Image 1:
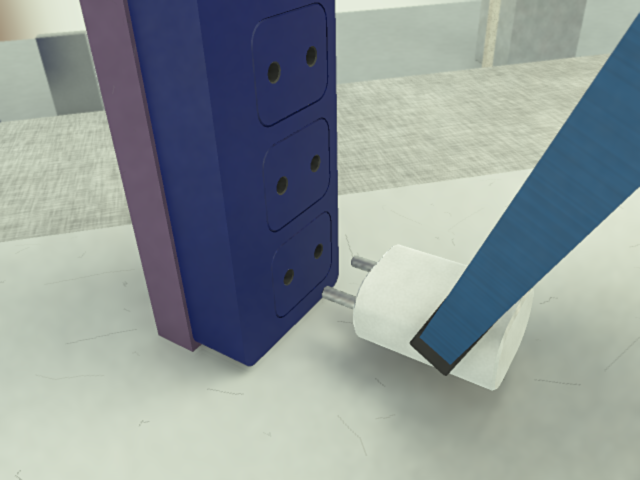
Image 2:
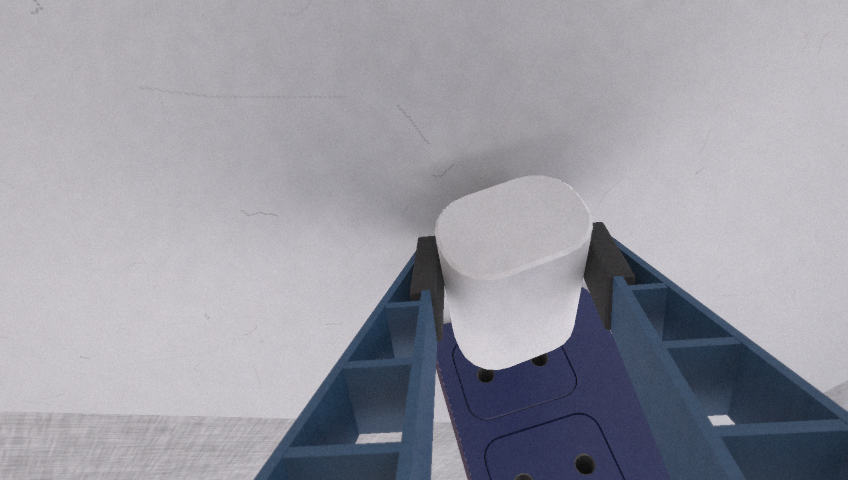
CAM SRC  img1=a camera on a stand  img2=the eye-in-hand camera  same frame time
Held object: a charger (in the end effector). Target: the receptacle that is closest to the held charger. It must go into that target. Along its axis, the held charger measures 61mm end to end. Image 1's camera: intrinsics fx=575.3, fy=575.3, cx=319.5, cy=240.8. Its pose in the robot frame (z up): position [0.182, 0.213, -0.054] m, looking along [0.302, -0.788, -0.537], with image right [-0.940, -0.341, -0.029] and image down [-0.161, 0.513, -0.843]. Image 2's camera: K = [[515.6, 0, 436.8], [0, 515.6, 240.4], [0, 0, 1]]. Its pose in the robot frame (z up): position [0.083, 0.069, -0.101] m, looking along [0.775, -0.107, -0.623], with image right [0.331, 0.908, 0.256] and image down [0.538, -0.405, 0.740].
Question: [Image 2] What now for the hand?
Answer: Turn the charger 5° clockwise, as seen from its rear end. Then slide it straight in.

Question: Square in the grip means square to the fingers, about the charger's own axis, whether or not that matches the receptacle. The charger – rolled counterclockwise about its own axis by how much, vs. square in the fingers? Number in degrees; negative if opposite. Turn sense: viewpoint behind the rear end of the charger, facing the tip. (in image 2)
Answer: 19
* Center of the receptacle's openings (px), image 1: (304, 263)
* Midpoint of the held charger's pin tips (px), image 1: (339, 275)
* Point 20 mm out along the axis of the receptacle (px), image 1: (352, 280)
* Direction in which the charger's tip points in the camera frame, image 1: [-0.84, -0.27, 0.48]
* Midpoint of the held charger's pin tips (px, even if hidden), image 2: (512, 346)
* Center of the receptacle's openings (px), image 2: (512, 366)
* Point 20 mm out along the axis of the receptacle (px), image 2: (512, 338)
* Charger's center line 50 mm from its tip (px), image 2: (512, 251)
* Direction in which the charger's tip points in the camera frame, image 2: [0.11, 0.62, 0.78]
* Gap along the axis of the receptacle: 0.015 m
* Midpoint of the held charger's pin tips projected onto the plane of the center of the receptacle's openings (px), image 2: (512, 366)
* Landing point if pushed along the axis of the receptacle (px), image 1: (304, 263)
